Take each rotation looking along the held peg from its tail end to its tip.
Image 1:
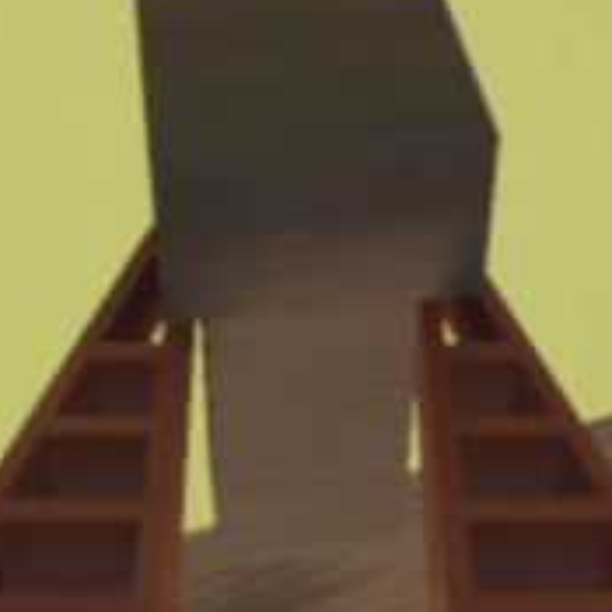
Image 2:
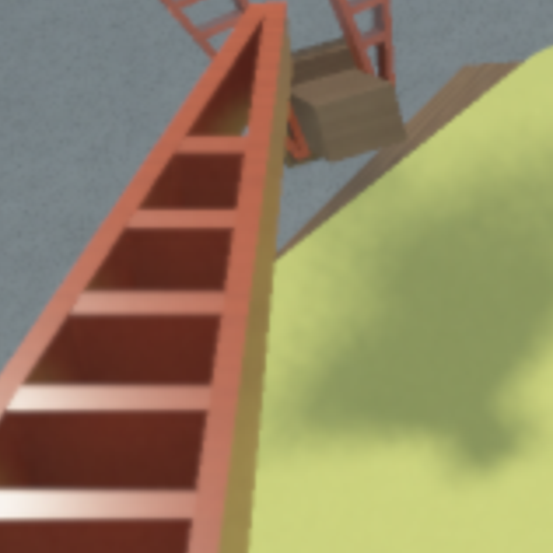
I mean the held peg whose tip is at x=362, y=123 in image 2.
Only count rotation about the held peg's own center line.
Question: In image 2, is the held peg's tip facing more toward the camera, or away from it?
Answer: Toward

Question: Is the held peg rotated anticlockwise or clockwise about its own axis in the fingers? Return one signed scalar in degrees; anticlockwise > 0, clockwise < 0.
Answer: 8

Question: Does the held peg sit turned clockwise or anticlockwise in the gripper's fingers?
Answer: Anticlockwise
